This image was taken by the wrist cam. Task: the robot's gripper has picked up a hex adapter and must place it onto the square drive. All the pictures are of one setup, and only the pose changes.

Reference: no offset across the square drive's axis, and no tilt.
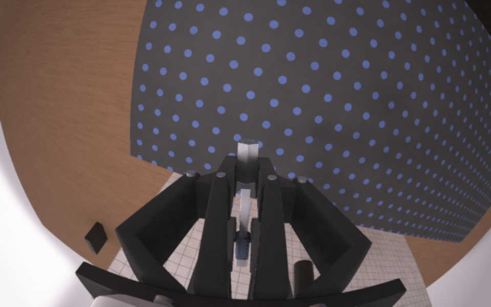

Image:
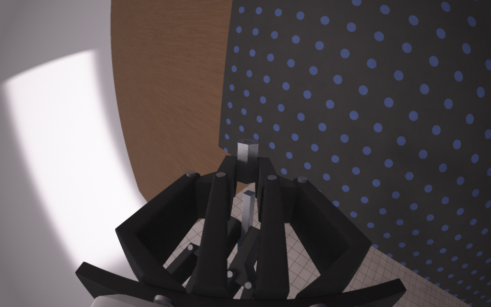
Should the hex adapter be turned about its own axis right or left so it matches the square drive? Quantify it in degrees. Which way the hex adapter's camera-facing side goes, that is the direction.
34° left
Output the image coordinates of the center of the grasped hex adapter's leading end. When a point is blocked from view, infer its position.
[246, 179]
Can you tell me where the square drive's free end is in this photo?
[249, 192]
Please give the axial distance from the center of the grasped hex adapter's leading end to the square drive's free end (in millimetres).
8.4

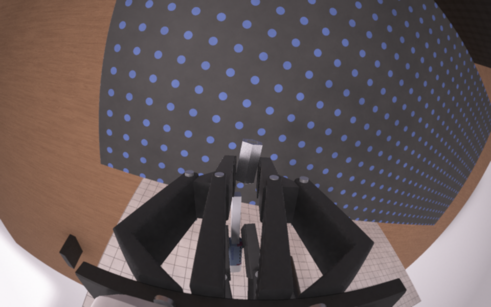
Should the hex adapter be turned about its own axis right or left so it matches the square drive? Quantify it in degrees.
10° right
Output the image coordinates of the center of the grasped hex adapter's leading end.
[244, 179]
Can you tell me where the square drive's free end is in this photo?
[236, 194]
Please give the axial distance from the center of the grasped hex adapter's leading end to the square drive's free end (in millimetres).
9.5
